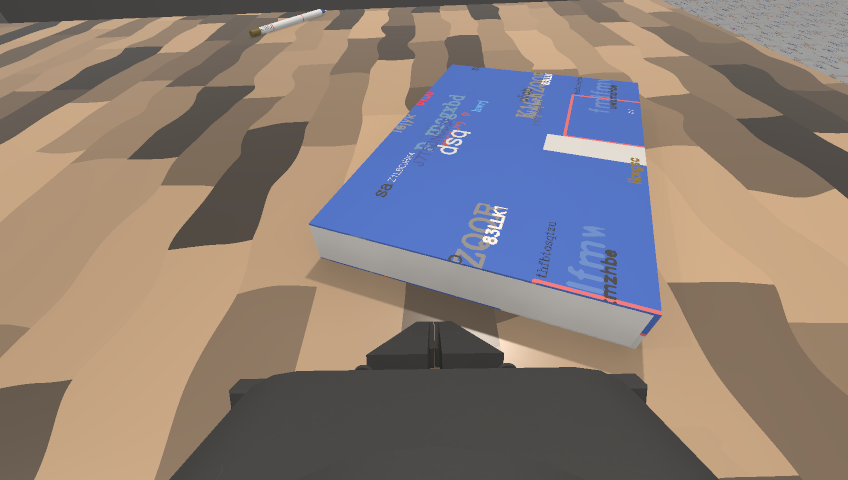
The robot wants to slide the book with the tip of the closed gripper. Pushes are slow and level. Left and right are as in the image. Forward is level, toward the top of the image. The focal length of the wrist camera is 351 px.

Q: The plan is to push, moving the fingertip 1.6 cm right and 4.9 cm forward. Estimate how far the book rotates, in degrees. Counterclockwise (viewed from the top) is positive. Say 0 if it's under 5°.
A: 0
